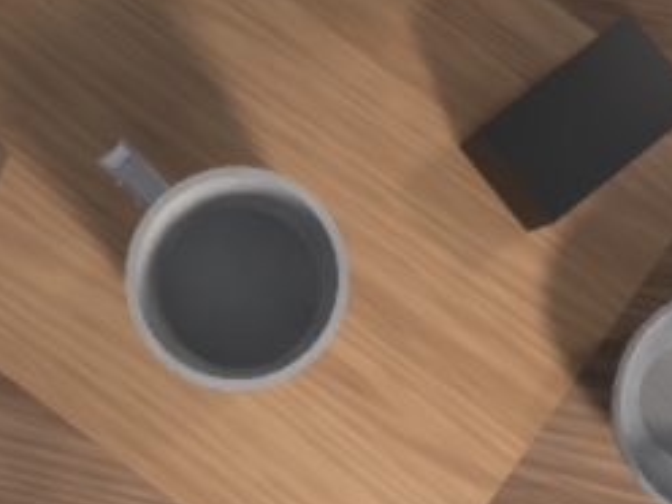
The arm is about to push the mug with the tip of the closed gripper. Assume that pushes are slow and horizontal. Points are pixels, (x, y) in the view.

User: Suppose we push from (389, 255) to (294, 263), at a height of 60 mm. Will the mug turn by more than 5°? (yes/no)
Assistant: no
